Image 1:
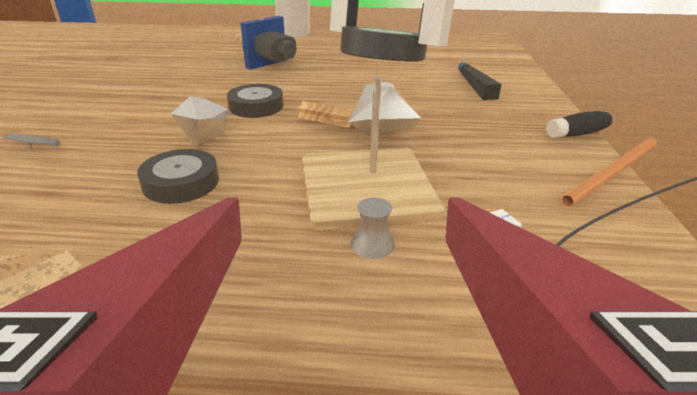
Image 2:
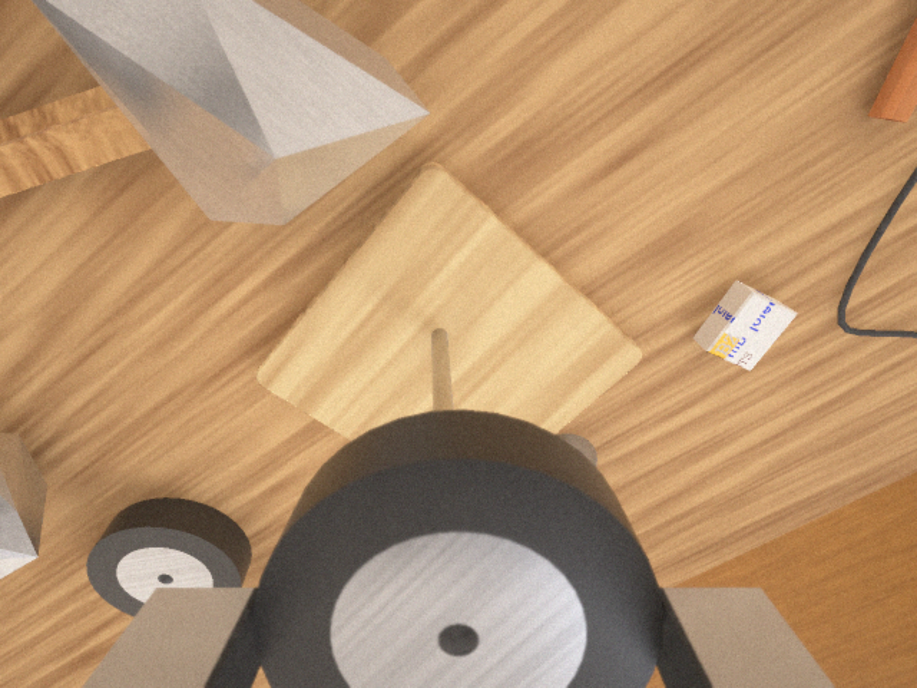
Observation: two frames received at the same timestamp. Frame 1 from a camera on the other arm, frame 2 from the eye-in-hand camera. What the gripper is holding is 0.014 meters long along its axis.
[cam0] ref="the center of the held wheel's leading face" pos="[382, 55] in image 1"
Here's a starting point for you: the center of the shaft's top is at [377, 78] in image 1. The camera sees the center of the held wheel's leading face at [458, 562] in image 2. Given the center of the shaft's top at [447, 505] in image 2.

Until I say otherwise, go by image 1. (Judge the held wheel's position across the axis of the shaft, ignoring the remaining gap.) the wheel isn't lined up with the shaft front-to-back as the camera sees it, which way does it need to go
forward, toward the camera

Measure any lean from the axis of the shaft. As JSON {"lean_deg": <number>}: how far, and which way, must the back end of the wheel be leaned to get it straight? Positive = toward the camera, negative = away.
{"lean_deg": 11}

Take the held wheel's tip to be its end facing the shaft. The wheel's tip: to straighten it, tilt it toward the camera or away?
Away, by 11°.

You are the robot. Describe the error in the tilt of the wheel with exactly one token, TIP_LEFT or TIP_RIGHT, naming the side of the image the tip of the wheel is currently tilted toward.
TIP_LEFT

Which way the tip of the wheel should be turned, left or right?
It should be turned to the right.

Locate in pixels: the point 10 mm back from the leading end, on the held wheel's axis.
[384, 37]

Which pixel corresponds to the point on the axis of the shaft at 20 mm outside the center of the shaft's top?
[379, 45]

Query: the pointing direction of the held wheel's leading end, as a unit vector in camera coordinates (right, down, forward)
[-0.09, 0.92, 0.39]

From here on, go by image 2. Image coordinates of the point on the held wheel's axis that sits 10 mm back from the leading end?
[458, 615]

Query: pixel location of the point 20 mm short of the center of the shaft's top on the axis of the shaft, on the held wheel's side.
[453, 610]

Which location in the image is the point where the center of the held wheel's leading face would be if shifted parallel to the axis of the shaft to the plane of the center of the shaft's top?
[454, 495]

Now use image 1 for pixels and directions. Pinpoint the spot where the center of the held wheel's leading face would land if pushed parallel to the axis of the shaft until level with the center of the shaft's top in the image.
[381, 78]

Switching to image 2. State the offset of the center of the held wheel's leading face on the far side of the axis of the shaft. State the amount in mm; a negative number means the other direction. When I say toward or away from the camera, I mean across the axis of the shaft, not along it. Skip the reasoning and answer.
-2
